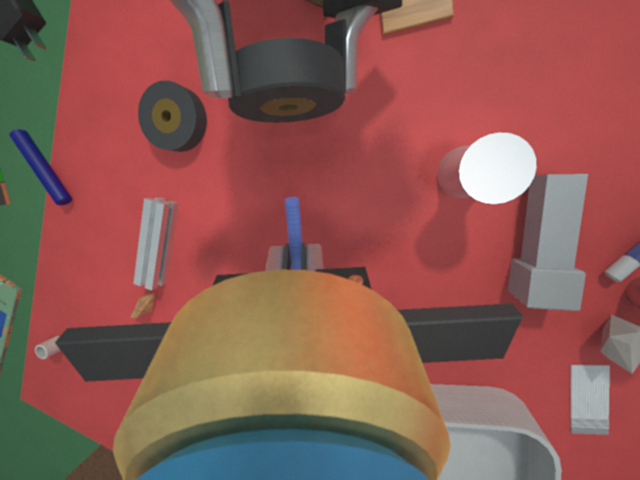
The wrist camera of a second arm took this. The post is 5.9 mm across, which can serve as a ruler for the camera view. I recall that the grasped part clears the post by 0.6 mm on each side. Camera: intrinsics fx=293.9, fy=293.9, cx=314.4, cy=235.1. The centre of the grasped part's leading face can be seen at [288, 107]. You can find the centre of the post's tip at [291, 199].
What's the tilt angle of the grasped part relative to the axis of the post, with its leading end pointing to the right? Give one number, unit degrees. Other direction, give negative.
1
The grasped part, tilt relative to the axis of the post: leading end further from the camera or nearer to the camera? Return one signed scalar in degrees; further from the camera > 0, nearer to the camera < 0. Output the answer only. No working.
-17
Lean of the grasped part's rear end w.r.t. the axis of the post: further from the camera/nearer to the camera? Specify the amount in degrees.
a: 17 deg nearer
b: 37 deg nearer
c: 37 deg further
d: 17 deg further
d
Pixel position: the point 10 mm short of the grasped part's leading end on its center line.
[285, 78]
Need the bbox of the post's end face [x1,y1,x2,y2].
[284, 197, 298, 201]
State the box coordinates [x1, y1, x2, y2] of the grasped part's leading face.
[229, 85, 345, 123]
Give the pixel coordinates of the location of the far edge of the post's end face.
[291, 197]
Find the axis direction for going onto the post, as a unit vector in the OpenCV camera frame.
[0.05, 0.91, 0.40]
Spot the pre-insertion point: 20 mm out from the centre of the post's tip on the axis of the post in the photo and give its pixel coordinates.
[287, 149]
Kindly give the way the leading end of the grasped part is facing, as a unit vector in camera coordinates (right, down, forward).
[0.09, 0.99, 0.12]
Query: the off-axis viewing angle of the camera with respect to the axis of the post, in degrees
74 deg
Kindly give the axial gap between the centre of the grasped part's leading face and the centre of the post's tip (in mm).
34.7 mm
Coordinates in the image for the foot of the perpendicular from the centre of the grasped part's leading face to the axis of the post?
[284, 107]
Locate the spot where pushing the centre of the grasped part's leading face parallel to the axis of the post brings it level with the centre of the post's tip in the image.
[295, 200]
